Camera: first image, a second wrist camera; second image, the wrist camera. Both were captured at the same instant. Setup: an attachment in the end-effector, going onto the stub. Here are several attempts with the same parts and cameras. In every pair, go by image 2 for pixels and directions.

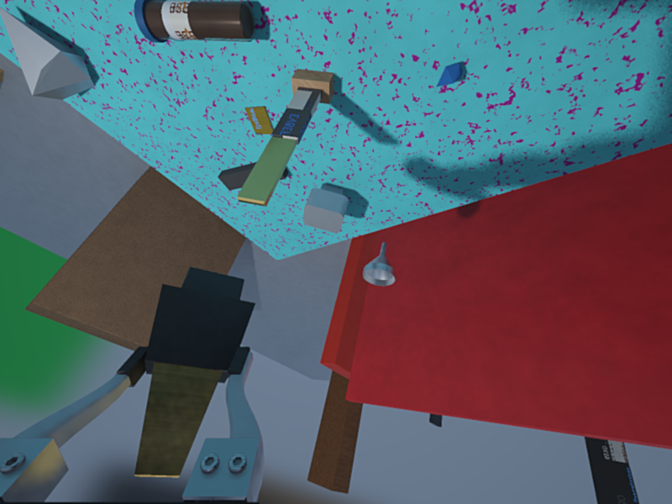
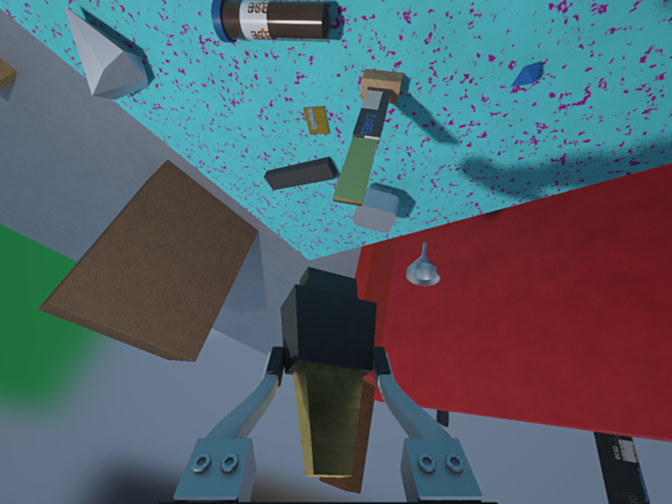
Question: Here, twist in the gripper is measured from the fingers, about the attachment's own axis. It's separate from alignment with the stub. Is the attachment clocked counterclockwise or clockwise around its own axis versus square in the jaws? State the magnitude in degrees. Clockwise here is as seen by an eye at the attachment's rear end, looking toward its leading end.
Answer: clockwise, 23.5°
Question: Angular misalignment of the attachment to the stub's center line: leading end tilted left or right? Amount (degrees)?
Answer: left, 12.9°
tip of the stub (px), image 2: (347, 202)
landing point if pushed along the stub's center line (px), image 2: (348, 207)
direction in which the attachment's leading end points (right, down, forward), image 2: [0.00, -0.76, 0.65]

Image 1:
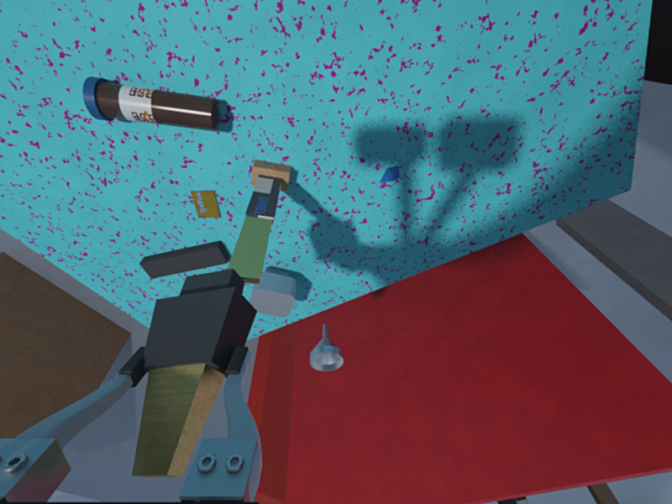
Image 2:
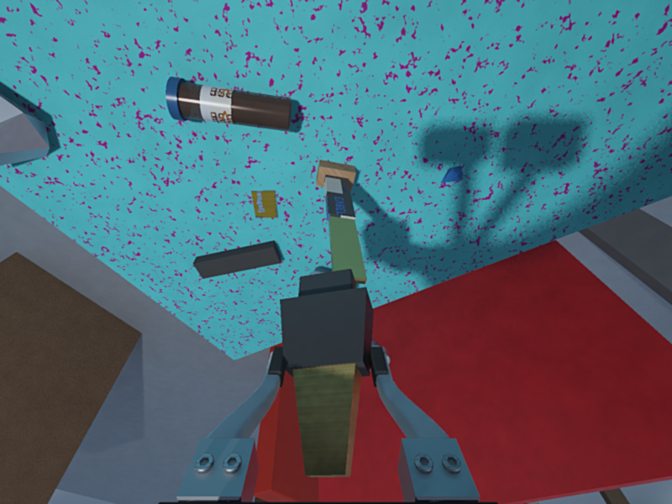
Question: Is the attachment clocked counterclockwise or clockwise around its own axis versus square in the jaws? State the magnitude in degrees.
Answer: counterclockwise, 14.8°
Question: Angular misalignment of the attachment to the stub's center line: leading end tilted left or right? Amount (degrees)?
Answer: right, 3.3°
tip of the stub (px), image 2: (350, 281)
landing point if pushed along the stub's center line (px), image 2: (327, 274)
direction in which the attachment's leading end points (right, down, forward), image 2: [0.00, -0.76, 0.65]
